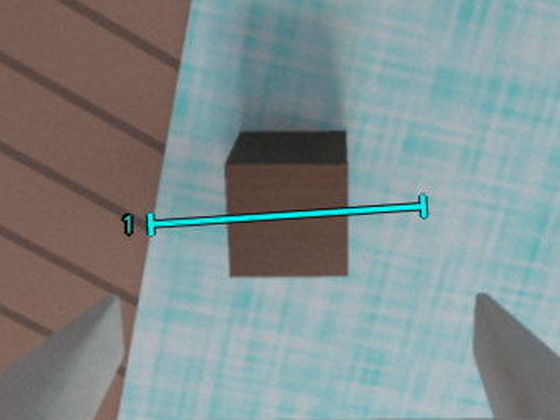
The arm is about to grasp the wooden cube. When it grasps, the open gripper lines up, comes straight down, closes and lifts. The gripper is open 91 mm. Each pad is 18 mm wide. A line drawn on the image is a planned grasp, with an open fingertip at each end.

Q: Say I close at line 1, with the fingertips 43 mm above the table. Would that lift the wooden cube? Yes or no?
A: No
